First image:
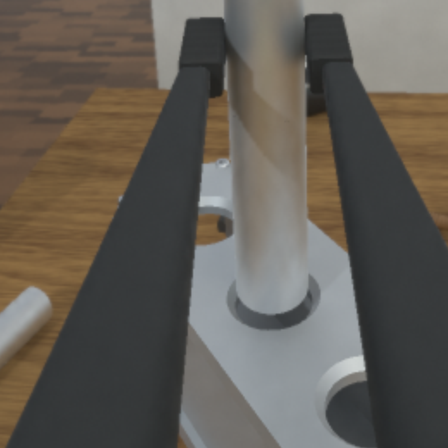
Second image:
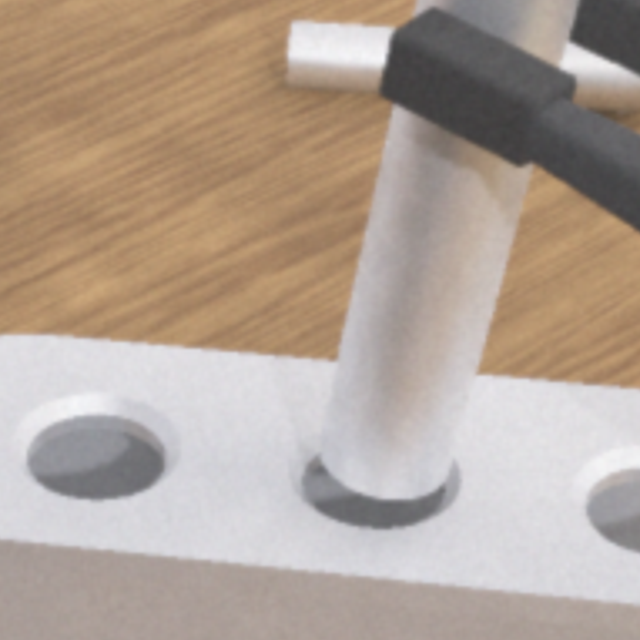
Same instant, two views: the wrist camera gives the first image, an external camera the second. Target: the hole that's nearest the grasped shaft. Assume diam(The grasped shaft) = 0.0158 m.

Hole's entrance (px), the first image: (273, 295)
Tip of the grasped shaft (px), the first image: (272, 284)
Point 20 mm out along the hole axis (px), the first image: (268, 212)
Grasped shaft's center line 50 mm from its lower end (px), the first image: (266, 81)
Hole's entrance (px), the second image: (374, 472)
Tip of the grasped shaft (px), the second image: (384, 454)
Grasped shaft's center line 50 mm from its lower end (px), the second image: (473, 97)
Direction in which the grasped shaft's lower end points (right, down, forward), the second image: [-0.09, 0.71, 0.70]
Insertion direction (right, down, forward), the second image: [0.01, 0.75, 0.67]
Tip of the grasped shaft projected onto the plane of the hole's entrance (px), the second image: (381, 477)
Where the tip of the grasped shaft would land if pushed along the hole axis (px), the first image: (273, 298)

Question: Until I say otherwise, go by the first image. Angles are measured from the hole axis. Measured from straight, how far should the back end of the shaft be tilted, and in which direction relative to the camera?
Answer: 6°, away from the camera

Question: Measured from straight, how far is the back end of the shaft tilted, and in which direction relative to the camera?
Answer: 6°, toward the camera

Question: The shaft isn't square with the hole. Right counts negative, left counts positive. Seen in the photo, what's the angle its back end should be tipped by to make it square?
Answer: 2°

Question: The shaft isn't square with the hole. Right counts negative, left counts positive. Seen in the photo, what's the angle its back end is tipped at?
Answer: -2°

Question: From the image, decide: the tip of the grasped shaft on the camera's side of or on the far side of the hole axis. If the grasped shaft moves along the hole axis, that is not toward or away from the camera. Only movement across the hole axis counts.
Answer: Camera's side

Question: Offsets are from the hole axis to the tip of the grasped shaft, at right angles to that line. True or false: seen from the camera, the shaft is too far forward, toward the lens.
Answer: True
